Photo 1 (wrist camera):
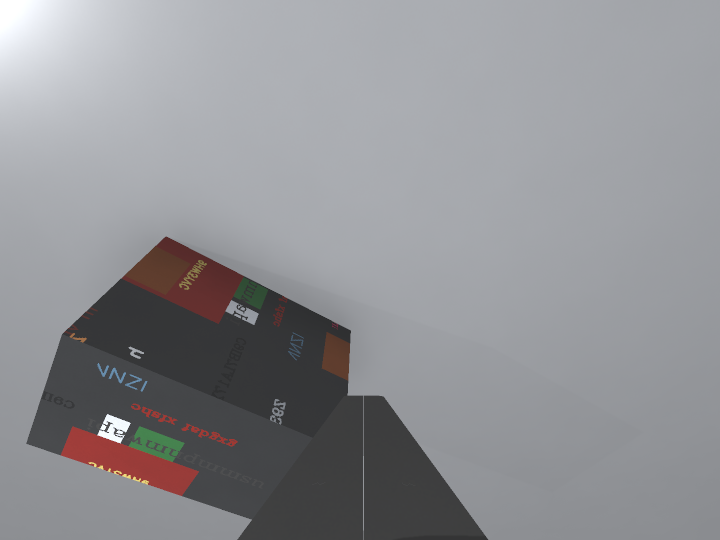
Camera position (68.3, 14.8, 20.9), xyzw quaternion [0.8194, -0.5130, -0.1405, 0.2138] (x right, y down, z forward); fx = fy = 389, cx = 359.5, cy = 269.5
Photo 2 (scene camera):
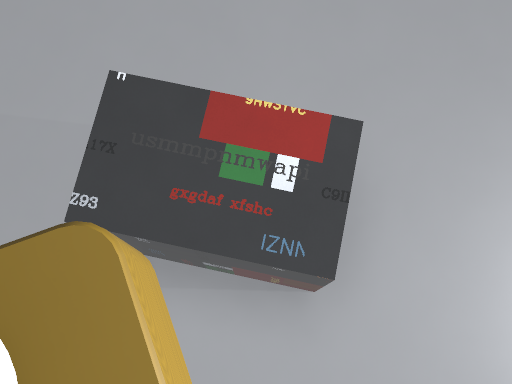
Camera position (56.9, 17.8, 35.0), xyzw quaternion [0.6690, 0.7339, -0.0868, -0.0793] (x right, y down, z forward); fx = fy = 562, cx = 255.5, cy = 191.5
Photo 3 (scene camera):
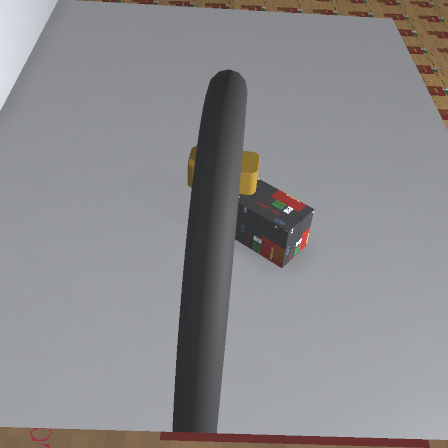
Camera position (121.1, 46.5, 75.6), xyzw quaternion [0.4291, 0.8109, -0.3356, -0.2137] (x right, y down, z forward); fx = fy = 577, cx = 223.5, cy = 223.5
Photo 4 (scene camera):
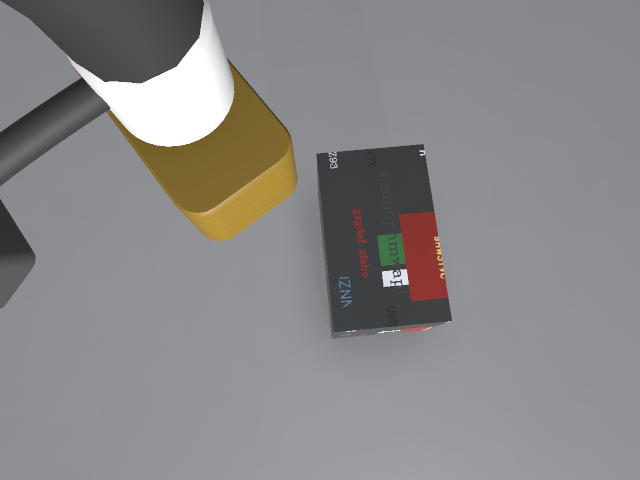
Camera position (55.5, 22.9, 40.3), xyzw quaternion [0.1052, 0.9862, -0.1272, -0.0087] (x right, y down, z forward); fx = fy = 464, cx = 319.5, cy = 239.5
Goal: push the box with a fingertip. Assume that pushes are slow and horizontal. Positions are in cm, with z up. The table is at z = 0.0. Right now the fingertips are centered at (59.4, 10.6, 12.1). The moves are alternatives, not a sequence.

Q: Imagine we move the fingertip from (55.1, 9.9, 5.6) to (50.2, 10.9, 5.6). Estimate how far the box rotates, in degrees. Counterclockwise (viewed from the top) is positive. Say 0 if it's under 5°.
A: -27

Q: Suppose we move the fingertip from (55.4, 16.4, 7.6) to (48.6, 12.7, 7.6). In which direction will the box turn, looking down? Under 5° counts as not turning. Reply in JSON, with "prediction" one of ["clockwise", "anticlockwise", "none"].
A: {"prediction": "clockwise"}

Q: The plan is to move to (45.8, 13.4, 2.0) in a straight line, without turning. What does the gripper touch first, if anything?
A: The box

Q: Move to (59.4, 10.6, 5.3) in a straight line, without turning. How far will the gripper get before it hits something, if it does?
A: All the way
